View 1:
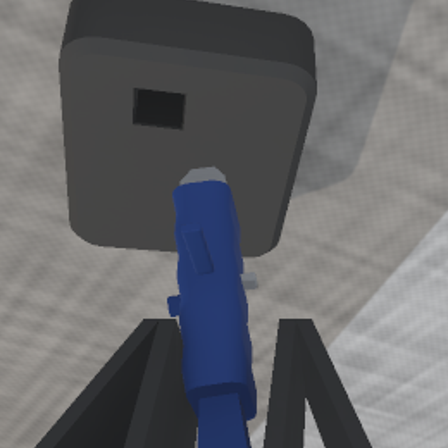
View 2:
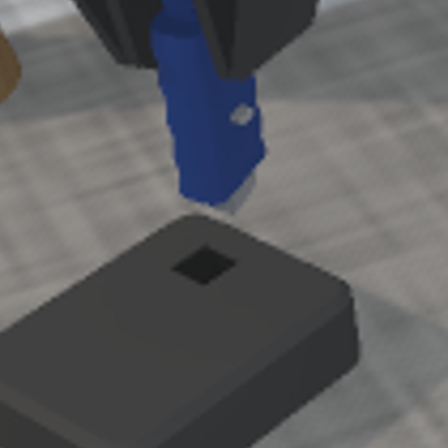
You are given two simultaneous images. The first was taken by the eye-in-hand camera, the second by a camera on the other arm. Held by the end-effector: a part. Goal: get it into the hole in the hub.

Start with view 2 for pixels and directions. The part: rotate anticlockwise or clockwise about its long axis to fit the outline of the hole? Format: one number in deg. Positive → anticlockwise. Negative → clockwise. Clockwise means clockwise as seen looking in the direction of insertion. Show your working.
Across its tip, its midline runs from (220, 202) to (239, 208)
Matched to the hole, that would run from (222, 201) to (238, 210)
So it's rolled about 14° anticlockwise
Final answer: -14

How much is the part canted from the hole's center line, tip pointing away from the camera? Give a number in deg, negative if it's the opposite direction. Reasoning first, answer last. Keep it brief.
Tip at (230, 205)
30 mm back along its center line: (197, 17)
If it were straight, that would be at (191, 1)
The difference has a component of 15.1 px nearer to the camera
At about 4.08 px/mm, that's 15.1 / 4.08 = 3.7 mm
Its rear end leans asin(3.7 / 30) = 7° that way, so its tip points further from the camera
Final answer: 7

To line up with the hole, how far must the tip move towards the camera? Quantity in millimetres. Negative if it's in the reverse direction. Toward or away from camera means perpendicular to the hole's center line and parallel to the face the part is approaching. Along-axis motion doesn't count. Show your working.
View 2: tip at (230, 205), hole at (205, 264)
View 1: tip at (204, 174), hole at (159, 109)
Let g be the gap along the axis, d the offset away from view 2's camera, and s the offset to the right in view 2
s ≈ 4.7 mm
In view 2 it looks 6.9 mm out along the axis: 0.82 g + 0.58 d - 0.01 s = 6.9
In view 1 it looks 7.4 mm out along the axis: 0.7 g - 0.42 d - 0.58 s = 7.4
Solving: g = 11.7 mm, d = -4.6 mm
Final answer: -4.6
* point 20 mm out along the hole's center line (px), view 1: (147, 225)
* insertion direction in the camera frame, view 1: [-0.09, -0.81, 0.58]
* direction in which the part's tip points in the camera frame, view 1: [-0.17, -0.85, 0.50]
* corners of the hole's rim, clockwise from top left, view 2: (171, 268), (205, 245), (238, 261), (204, 284)
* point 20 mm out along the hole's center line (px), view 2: (179, 139)
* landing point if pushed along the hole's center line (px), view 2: (243, 277)
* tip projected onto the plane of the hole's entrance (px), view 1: (208, 110)
